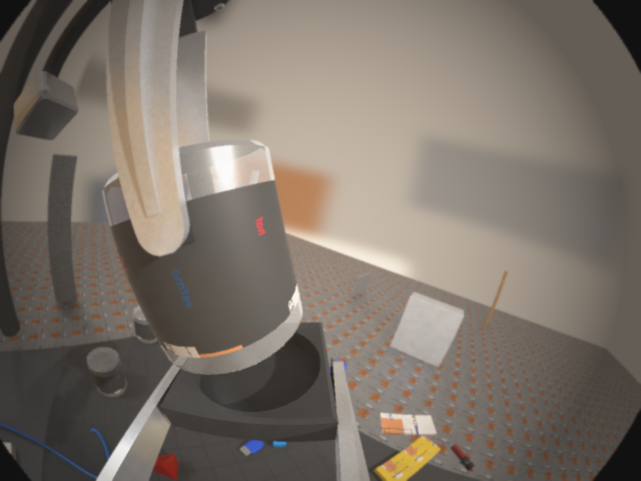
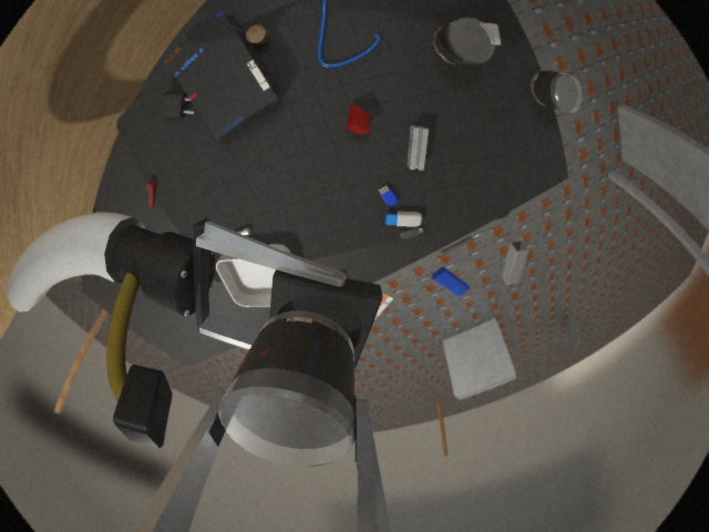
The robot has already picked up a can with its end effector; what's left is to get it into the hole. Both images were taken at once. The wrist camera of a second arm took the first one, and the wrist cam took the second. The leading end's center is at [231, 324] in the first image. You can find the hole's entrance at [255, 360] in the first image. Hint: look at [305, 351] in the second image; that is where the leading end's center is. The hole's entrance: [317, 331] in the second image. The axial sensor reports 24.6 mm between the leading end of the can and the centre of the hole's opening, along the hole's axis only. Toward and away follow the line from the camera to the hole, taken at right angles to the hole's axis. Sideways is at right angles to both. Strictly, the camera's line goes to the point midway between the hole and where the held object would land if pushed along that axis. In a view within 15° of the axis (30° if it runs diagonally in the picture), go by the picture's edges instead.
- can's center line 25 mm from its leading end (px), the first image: [210, 266]
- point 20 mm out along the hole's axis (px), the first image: [249, 325]
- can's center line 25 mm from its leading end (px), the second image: [297, 380]
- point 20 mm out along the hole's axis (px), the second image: [314, 353]
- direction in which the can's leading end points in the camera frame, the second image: [0.02, -0.31, 0.95]
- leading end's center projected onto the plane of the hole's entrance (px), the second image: [309, 324]
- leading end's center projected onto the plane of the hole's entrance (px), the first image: [242, 369]
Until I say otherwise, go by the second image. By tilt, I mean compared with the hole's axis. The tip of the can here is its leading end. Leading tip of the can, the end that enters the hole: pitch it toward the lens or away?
Toward the lens
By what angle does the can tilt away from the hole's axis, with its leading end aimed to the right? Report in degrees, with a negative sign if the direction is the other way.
+3
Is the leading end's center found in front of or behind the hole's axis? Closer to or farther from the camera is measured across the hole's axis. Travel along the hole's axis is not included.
in front
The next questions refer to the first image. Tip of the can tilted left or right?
Right
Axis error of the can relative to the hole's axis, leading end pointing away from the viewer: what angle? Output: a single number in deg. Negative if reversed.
0
